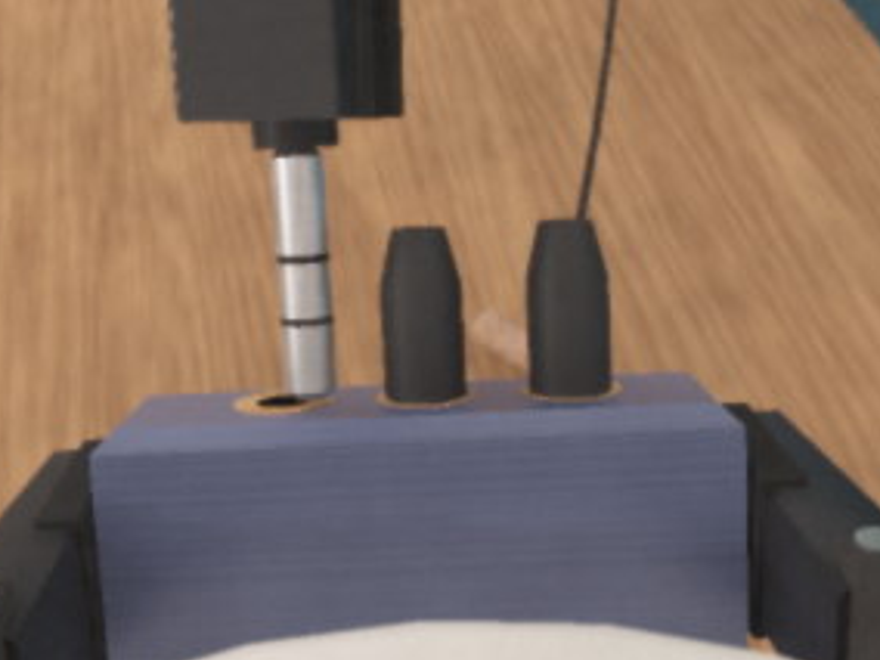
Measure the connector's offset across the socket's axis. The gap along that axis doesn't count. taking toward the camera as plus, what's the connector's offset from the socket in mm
+4.1 mm
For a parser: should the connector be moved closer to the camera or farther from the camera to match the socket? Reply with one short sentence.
It should be moved farther from the camera.
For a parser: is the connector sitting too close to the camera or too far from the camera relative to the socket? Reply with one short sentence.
It is too close to the camera.
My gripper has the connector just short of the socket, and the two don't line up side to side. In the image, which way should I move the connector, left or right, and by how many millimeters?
Left, 3.6 mm
